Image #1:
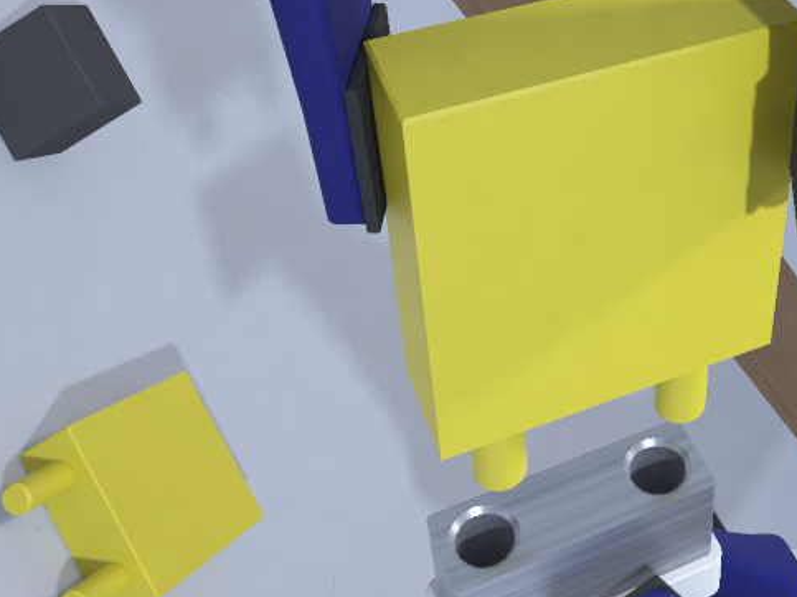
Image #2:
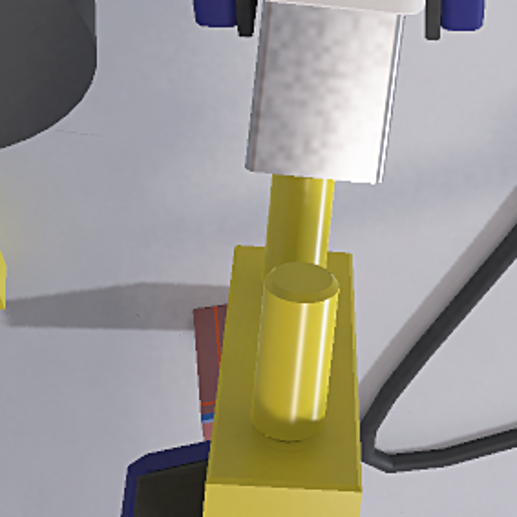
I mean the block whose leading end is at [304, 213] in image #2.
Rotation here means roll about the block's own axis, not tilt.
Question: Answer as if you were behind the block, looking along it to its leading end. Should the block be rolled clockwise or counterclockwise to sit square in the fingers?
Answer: Clockwise

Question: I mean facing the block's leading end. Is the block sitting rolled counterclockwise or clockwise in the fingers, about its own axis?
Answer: Clockwise

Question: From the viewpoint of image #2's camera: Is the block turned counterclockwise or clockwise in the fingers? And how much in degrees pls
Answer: 25.2° clockwise

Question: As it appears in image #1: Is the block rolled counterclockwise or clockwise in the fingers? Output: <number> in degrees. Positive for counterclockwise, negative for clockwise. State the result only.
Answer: 25.2
